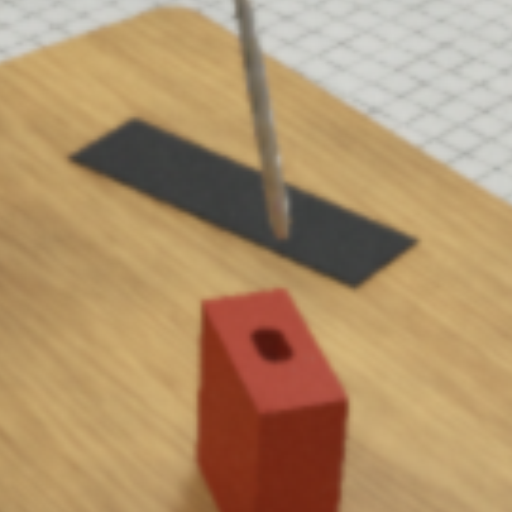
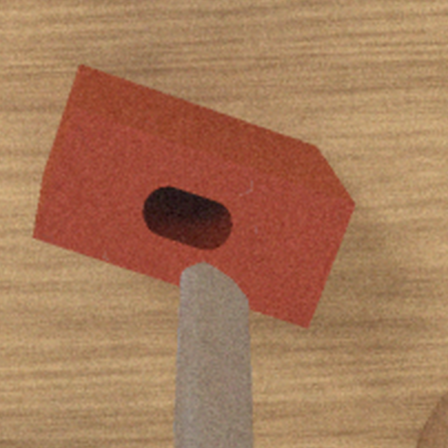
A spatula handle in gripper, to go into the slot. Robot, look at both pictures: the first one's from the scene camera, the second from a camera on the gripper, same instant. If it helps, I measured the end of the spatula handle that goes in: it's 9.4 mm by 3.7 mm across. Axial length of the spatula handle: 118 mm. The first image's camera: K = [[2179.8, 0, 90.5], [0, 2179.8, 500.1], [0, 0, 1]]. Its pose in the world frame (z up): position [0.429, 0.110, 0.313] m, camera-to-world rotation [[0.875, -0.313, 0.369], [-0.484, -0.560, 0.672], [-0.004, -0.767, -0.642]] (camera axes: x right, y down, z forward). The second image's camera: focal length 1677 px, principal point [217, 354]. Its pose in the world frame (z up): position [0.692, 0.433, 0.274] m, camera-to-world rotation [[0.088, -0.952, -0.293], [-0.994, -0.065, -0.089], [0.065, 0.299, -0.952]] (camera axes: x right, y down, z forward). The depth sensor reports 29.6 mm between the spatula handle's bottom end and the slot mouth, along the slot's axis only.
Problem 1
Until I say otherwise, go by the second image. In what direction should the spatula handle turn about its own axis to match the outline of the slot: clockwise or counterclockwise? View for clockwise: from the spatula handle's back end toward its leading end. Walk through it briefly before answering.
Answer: Across its leading end, its midline runs from [196, 265] to [233, 289]
Matched to the slot, that would run from [193, 270] to [236, 284]
So it's rolled about 16° clockwise
Answer: counterclockwise
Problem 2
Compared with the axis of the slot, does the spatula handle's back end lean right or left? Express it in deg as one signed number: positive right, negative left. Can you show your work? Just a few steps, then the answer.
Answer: Leading end at [214, 277]
30 mm back along its center line: [214, 399]
If it were straight, that would be at [232, 350]
The difference has a component of 18.3 px left
At about 9.34 px/mm, that's 18.3 / 9.34 = 2.0 mm
Its back end leans asin(2.0 / 30) = 4° that way, so its leading end points right
Answer: -4
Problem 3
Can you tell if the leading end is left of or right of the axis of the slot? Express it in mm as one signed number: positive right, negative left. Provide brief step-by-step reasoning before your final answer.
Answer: Leading end at [214, 277], slot at [187, 218]
Gap along the axis ≈ 29.6 mm
Pushed straight in, it lands at [201, 223]
Its miss has a component of 13.7 px right
Scale that way ≈ 7.14 px/mm
Offset = 13.7 / 7.14 = 1.9 mm
Answer: +1.9
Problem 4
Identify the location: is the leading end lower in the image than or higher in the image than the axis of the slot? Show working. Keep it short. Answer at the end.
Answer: Leading end at [214, 277], slot at [187, 218]
Gap along the axis ≈ 29.6 mm
Pushed straight in, it lands at [201, 223]
Its miss has a component of 4.9 px down in the image
Scale that way ≈ 7.02 px/mm
Offset = 4.9 / 7.02 = 0.7 mm
Answer: lower
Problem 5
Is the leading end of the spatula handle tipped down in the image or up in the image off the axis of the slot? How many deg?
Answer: 11 degrees up
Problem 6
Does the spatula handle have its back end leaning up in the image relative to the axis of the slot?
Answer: no
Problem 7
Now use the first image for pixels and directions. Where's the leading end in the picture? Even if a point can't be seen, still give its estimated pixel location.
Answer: [282, 230]
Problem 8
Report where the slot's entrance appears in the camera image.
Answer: [271, 345]
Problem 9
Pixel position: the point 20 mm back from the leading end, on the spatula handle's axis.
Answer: [268, 148]
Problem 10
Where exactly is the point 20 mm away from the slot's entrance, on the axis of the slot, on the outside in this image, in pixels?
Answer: [276, 265]
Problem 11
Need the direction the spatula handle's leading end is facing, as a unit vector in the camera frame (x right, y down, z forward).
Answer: [0.20, 0.72, 0.67]
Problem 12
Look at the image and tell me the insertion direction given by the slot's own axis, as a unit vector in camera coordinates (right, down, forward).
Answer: [0.00, 0.77, 0.64]
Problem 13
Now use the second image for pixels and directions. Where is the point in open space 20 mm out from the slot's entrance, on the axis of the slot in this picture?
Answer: [195, 253]
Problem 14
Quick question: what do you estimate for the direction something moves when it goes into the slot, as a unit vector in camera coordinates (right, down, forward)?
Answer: [-0.07, -0.30, 0.95]
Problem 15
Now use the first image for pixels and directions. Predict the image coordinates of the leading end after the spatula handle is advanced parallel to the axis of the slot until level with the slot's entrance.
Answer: [274, 350]
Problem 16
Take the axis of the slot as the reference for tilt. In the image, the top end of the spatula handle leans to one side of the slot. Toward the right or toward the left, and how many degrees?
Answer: Toward the left, 11°
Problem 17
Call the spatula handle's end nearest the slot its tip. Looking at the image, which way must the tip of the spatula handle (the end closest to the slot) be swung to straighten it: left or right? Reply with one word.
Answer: left
